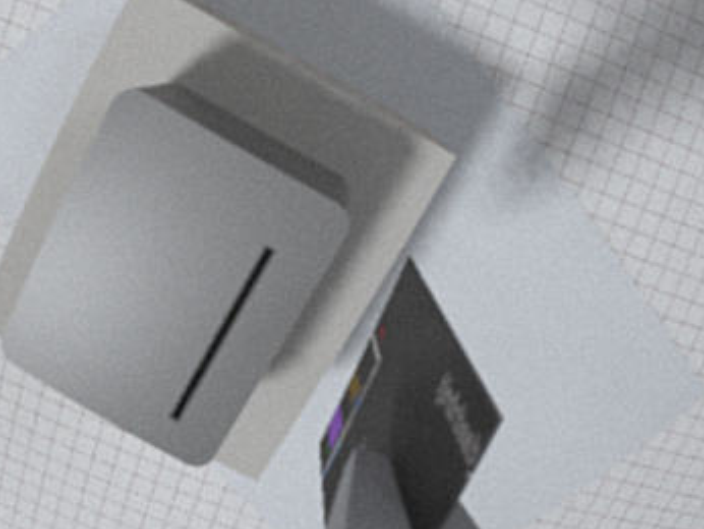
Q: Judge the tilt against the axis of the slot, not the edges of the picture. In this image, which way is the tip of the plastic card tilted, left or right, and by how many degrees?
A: Left, 3 degrees
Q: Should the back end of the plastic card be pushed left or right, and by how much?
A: Left, 3°
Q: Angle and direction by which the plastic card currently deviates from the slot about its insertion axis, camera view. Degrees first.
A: 6° counterclockwise
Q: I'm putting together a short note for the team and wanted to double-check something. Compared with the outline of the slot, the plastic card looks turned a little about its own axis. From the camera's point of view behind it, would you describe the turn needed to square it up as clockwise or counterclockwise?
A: Clockwise
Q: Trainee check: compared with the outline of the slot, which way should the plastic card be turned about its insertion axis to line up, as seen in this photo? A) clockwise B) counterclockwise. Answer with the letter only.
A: A
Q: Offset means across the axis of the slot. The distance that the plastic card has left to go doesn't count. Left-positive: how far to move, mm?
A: 36 mm
